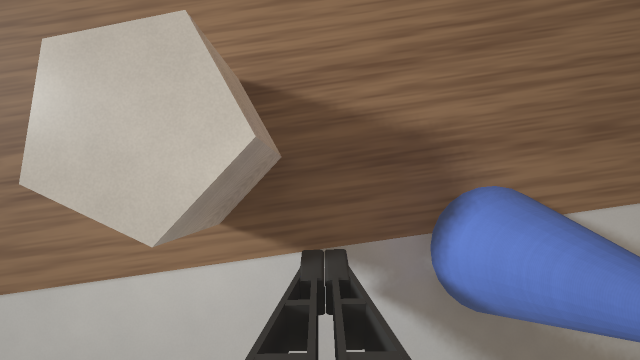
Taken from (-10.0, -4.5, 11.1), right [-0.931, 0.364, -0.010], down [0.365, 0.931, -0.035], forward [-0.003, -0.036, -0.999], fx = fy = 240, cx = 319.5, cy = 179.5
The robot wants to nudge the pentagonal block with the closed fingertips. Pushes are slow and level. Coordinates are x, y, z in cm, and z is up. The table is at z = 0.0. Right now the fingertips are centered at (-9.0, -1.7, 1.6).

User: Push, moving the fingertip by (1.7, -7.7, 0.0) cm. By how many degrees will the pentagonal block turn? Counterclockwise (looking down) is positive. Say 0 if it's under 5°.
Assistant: 38

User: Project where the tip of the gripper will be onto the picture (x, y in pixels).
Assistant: (216, 103)

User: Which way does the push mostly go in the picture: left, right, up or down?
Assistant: up

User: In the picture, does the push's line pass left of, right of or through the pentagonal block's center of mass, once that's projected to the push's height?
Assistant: Right of it
